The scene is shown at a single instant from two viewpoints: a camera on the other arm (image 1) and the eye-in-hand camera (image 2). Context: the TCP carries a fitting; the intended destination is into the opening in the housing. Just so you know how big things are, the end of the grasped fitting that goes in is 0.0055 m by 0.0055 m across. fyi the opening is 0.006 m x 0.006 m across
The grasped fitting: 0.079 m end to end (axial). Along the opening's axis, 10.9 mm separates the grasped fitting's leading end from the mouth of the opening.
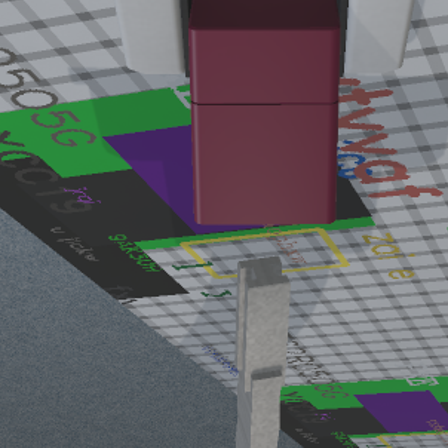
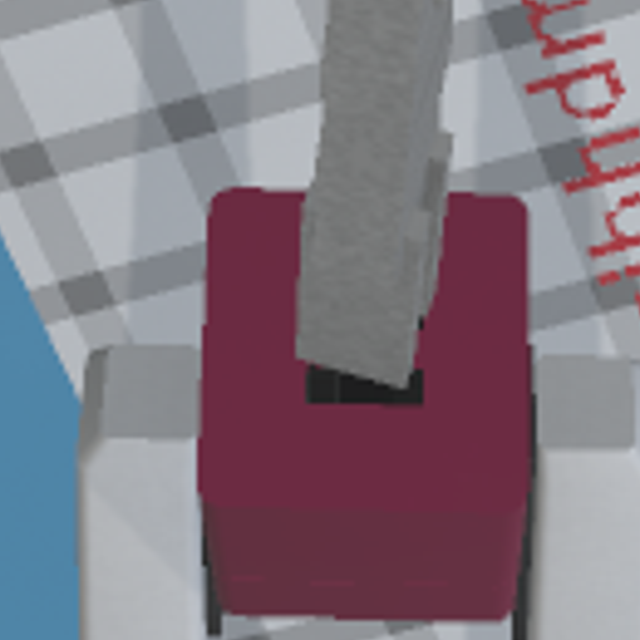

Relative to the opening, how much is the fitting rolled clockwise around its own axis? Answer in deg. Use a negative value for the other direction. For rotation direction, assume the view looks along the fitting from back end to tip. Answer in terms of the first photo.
15

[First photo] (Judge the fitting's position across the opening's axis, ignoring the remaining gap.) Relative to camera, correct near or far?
Far

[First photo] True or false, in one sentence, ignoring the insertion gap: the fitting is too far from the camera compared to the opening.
False, it is not too far from the camera.

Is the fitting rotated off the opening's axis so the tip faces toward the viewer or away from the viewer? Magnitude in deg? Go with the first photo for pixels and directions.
6° toward

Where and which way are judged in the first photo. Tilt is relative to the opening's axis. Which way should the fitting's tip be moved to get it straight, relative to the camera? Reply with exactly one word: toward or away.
away

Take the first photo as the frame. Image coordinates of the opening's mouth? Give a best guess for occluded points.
(264, 188)

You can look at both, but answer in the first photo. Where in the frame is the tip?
(263, 271)

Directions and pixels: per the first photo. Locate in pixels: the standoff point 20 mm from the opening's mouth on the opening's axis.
(265, 320)

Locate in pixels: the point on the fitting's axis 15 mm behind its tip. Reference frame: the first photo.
(260, 359)

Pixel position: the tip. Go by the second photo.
(365, 324)

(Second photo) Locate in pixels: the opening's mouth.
(365, 347)

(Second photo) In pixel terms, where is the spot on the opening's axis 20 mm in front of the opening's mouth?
(362, 224)

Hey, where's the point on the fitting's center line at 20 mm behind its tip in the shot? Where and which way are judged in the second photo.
(380, 148)

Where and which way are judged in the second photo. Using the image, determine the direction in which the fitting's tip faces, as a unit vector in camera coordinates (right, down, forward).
[-0.02, 0.55, 0.83]

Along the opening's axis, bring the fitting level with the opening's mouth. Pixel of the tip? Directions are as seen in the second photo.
(367, 386)

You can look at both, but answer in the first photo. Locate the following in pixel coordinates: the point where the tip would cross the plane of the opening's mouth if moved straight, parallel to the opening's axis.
(263, 196)

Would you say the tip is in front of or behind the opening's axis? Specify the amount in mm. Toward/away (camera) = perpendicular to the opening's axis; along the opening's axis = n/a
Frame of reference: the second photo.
2.1 mm in front
